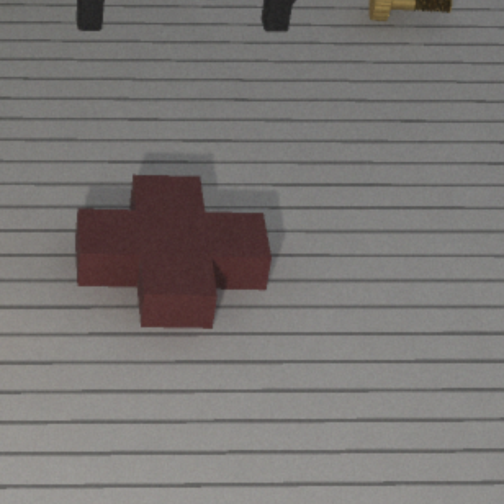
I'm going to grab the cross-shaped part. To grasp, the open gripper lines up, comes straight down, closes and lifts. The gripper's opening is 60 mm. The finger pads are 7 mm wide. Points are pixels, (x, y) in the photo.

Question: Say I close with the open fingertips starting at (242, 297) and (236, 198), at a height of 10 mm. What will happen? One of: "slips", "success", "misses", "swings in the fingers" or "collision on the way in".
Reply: success
